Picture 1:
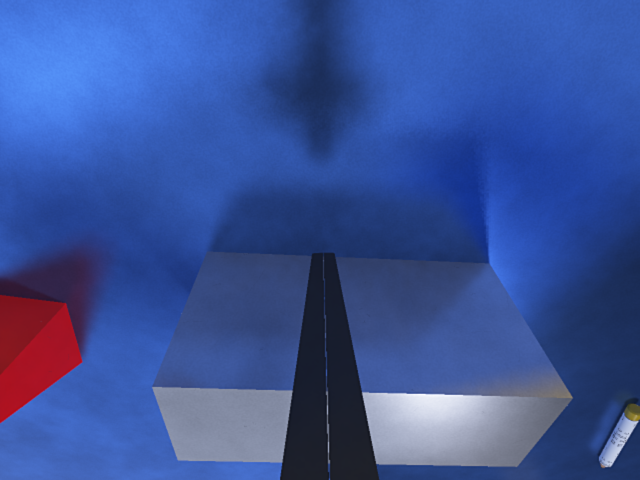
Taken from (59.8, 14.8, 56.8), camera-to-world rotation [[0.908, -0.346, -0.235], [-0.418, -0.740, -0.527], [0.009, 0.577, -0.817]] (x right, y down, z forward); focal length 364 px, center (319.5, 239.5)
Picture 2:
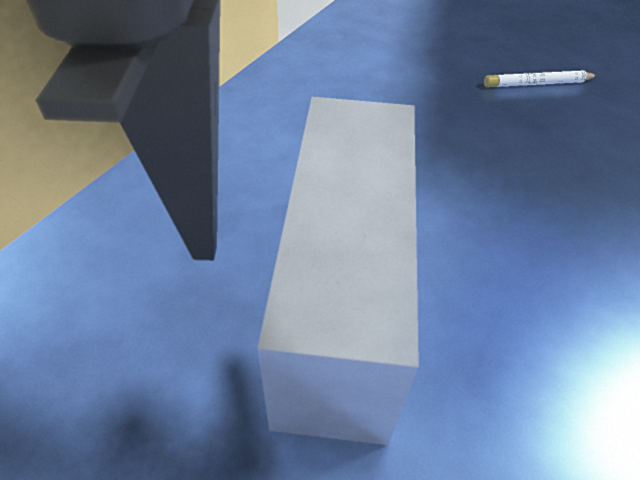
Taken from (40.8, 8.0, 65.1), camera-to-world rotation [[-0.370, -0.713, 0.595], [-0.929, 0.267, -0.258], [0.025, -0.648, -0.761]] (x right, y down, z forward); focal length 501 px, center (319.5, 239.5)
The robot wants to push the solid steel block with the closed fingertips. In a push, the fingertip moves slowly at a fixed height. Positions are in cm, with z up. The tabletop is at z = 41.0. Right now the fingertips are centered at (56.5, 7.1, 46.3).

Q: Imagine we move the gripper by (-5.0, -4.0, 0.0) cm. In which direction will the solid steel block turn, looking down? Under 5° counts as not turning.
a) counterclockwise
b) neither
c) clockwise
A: a
